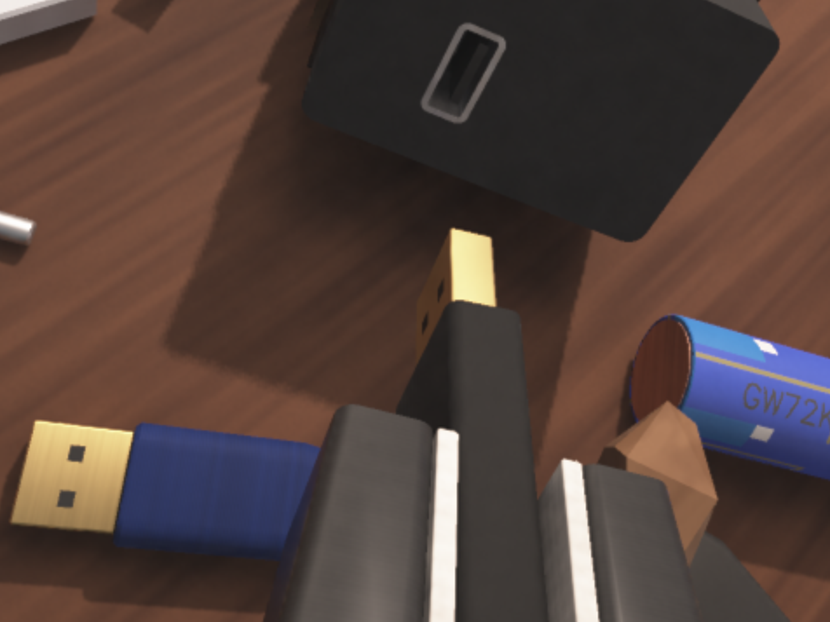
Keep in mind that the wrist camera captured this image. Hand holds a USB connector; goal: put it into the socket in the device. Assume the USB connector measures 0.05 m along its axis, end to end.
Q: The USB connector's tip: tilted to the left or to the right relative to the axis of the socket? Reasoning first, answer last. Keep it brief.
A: Tip at (452, 270)
30 mm back along its center line: (459, 537)
If it were straight, that would be at (445, 513)
The difference has a component of 15.3 px to the right
At about 12.43 px/mm, that's 15.3 / 12.43 = 1.2 mm
Its tail end leans asin(1.2 / 30) = 2° that way, so its tip points to the left
So: Left
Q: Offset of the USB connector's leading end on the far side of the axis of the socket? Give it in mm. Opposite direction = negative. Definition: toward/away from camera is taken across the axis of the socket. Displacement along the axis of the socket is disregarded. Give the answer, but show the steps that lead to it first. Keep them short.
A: Tip at (452, 270), socket at (462, 74)
Gap along the axis ≈ 33.6 mm
Pushed straight in, it lands at (458, 110)
Its miss has a component of 35.9 px further from the camera
Scale that way ≈ 6.58 px/mm
Offset = 35.9 / 6.58 = 5.5 mm
So: 5.5
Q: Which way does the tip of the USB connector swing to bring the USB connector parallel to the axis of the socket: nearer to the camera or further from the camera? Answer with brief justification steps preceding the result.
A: Tip at (452, 270)
30 mm back along its center line: (459, 537)
If it were straight, that would be at (445, 513)
The difference has a component of 26.1 px further from the camera
At about 7.77 px/mm, that's 26.1 / 7.77 = 3.4 mm
Its tail end leans asin(3.4 / 30) = 7° that way, so its tip points nearer to the camera
So: Further
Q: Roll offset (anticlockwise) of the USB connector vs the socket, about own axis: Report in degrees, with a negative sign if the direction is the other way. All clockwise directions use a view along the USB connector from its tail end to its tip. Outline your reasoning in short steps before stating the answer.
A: Across its tip, its midline runs from (432, 266) to (473, 275)
Matched to the socket, that would run from (433, 264) to (472, 276)
So it's rolled about 6° anticlockwise
So: 6
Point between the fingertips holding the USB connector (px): (470, 515)
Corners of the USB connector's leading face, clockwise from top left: (450, 226), (492, 236), (455, 311), (415, 303)
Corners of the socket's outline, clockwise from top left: (465, 28), (500, 43), (459, 118), (426, 104)
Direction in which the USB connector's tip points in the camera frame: [-0.01, -0.64, 0.77]
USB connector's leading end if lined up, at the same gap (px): (458, 229)
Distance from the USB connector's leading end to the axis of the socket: 5.5 mm
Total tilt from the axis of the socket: 7 deg
